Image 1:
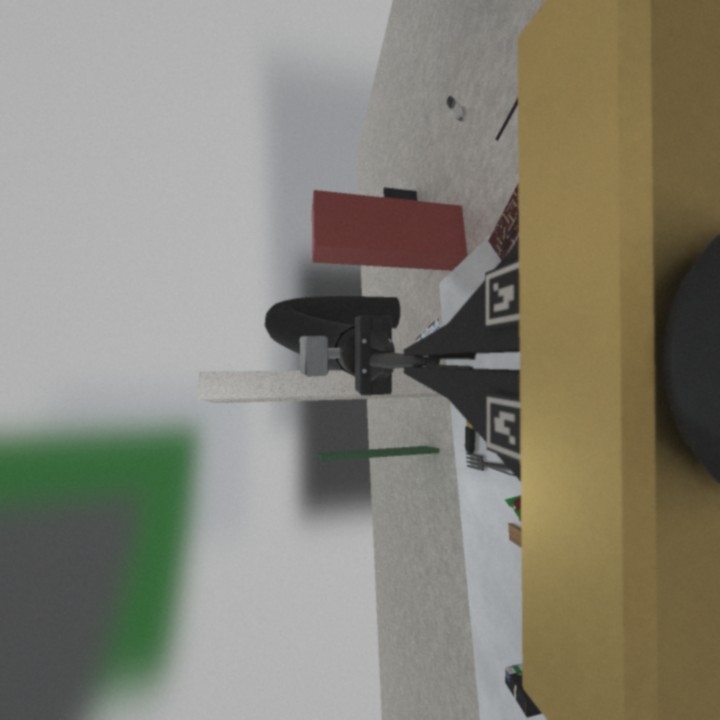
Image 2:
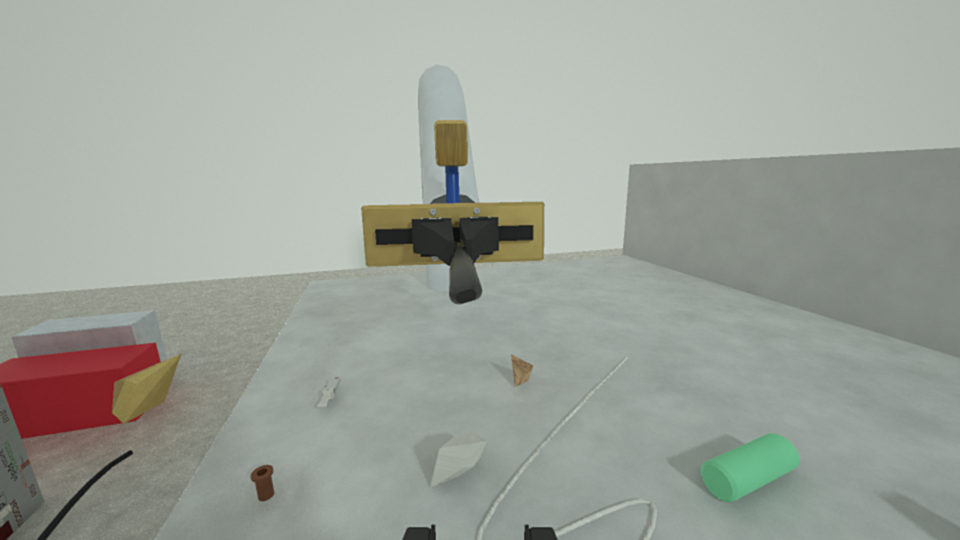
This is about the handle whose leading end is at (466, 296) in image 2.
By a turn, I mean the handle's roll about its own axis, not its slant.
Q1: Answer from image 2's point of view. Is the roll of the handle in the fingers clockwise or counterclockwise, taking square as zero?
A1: Counterclockwise
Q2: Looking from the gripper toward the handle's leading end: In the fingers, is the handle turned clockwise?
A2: Yes
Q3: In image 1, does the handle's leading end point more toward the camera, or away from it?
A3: Away
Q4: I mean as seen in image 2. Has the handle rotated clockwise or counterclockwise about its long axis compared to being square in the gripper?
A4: Counterclockwise
